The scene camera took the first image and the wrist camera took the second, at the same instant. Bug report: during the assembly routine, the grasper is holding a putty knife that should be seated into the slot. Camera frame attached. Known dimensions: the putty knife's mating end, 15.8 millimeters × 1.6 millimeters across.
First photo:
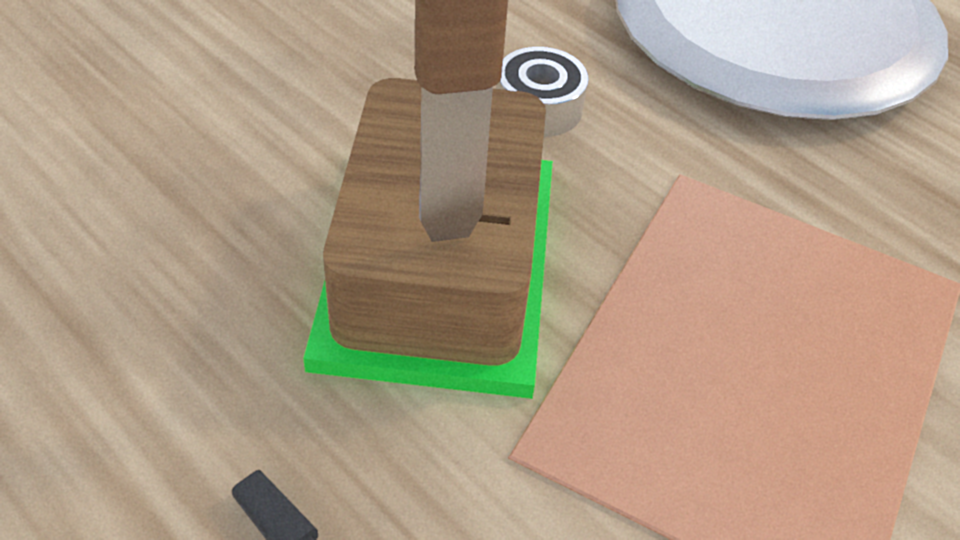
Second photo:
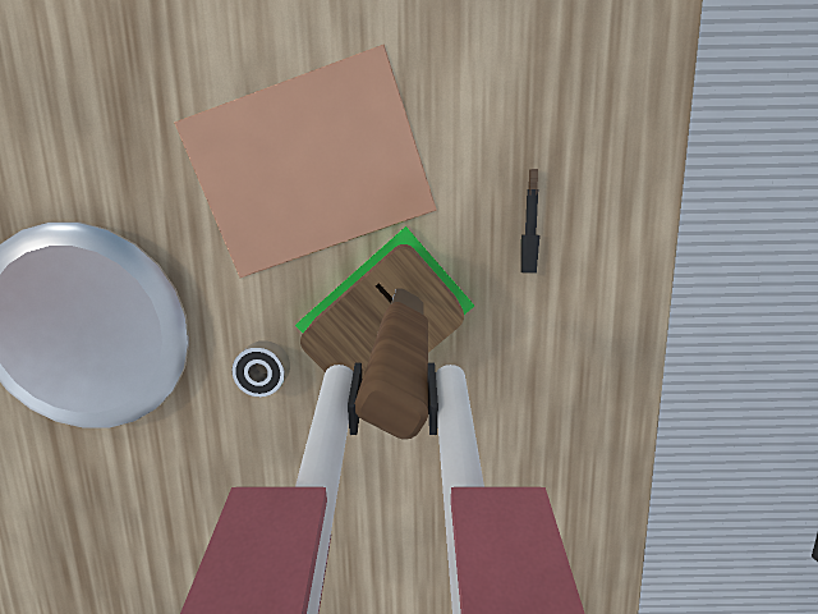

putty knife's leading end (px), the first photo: [450, 238]
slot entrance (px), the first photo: [477, 216]
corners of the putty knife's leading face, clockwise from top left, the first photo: [431, 240], [468, 235], [468, 237], [431, 242]
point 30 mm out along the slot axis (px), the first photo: [484, 129]
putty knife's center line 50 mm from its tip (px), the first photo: [458, 72]
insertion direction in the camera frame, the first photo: [-0.06, 0.66, 0.75]
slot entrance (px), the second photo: [388, 296]
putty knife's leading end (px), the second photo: [410, 293]
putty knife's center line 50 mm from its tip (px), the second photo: [405, 321]
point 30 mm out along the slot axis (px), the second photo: [385, 309]
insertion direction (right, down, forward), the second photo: [0.00, -0.22, 0.98]
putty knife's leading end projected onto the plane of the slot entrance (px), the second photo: [410, 293]
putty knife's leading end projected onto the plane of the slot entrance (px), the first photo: [449, 241]
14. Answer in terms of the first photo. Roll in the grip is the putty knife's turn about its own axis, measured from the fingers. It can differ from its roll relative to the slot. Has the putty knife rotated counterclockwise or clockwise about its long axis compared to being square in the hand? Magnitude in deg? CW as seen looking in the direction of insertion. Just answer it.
clockwise, 29.1°
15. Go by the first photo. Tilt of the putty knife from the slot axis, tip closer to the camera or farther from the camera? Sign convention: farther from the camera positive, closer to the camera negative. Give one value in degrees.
-3.5
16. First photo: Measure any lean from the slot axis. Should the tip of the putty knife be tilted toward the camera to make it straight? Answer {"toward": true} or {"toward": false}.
{"toward": false}
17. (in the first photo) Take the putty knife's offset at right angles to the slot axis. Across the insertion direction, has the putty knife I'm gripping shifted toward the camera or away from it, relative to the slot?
It has shifted toward the camera.
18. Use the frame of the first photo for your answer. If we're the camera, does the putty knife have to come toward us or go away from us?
away from us
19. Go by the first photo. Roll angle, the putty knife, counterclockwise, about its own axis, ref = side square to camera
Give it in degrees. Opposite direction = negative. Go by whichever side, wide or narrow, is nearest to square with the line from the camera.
14.6
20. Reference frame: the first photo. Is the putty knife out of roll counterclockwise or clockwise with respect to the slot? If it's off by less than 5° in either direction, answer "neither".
counterclockwise
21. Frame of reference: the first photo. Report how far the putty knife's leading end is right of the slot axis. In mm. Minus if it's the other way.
-7
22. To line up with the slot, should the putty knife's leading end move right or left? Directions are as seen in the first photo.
right
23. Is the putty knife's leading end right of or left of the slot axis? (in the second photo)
right
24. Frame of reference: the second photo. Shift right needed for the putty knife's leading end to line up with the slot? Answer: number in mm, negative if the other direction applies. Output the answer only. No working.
-11
